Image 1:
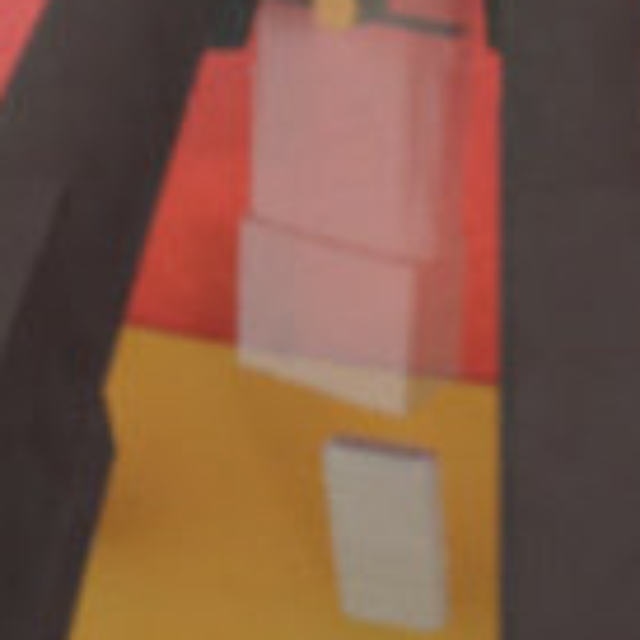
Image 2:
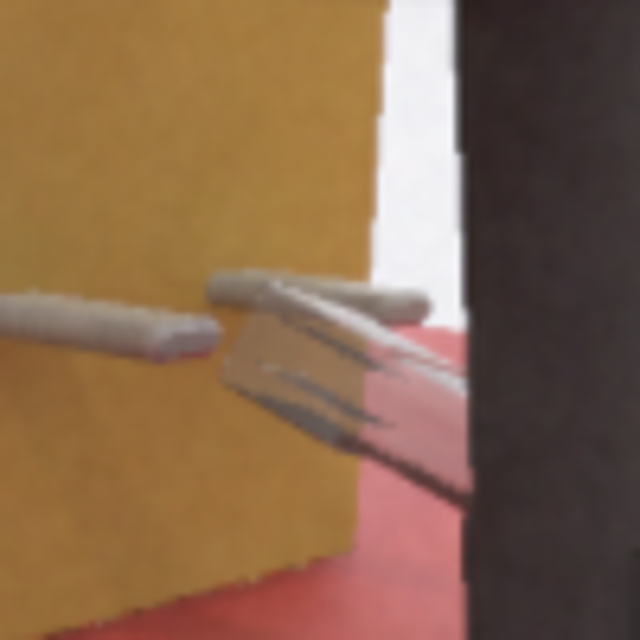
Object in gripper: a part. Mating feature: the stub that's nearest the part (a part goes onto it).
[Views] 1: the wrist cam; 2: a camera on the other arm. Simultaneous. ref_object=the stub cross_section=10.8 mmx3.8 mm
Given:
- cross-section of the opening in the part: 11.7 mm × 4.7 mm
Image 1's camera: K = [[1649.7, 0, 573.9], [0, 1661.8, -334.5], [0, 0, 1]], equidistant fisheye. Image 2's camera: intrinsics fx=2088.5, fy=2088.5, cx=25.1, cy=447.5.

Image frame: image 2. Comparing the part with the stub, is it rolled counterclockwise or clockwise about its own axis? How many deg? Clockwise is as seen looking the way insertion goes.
clockwise, 15.5 deg
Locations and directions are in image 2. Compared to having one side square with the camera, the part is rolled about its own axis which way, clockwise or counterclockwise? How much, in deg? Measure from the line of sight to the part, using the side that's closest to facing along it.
counterclockwise, 6.2 deg
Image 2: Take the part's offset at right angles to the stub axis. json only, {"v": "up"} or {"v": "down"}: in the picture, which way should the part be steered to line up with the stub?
{"v": "down"}
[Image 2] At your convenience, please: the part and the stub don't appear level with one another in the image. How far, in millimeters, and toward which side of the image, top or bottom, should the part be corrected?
Toward the bottom, 1.0 mm
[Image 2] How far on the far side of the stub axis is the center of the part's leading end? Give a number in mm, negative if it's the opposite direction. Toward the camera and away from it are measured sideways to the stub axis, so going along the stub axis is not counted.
2.0
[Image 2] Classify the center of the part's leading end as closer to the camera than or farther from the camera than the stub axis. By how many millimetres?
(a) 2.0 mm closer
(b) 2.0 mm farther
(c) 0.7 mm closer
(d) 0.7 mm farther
b
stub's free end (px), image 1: (380,447)
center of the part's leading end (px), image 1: (347,371)
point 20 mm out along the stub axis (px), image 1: (366,279)
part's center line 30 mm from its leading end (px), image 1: (364,40)
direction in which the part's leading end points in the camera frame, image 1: [-0.08, 1.00, 0.02]
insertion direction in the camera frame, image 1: [-0.01, 0.95, 0.31]
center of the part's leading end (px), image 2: (287,345)
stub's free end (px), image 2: (191,342)
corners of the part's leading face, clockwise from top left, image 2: (263,279), (357,312), (309,406), (213,380)
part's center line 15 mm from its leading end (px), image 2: (415,417)
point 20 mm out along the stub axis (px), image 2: (369,370)
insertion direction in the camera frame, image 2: [-0.73, -0.16, 0.67]
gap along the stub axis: 9.6 mm
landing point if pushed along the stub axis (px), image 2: (205,333)
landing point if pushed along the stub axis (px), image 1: (355,448)
